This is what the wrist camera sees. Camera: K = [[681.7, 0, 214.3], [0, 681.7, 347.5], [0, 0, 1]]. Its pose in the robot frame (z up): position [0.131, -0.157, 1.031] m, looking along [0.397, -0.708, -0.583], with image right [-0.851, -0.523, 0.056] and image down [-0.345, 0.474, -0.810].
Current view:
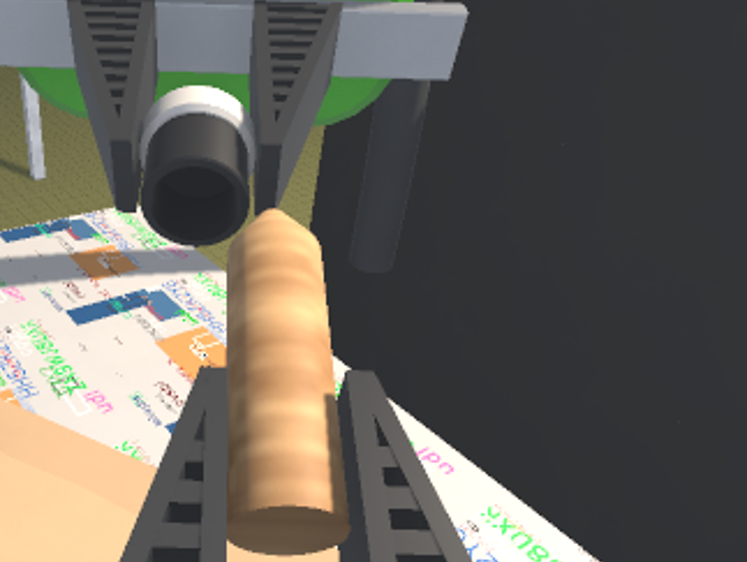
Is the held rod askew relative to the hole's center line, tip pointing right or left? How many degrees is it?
Right, 0.4°
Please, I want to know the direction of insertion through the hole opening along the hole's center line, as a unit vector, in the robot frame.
[0.51, -0.83, 0.21]
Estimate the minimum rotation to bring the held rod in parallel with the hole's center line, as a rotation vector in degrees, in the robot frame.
[4, 2, 0]
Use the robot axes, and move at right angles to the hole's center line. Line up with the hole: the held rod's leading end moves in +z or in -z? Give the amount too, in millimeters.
-z, 0.4 mm
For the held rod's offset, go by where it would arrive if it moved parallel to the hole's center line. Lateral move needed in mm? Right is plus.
-14.3 mm
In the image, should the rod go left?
Yes
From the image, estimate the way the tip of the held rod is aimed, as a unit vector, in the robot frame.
[0.50, -0.82, 0.29]
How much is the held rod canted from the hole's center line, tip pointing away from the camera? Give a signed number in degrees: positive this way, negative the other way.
-4.4
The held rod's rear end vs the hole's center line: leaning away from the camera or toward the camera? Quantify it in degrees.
Away, 4.4°
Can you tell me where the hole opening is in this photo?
[194, 205]
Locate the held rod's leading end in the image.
[272, 218]
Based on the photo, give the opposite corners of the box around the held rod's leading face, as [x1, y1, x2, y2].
[259, 208, 285, 228]
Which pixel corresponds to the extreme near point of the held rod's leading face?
[272, 208]
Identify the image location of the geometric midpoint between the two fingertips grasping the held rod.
[281, 400]
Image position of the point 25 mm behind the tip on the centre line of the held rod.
[277, 323]
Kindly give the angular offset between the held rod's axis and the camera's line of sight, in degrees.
41.7°
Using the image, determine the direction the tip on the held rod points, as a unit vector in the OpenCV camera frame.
[0.02, -0.79, 0.61]
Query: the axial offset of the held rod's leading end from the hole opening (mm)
3.3 mm
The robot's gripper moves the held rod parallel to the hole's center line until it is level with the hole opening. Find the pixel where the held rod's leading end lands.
[271, 207]
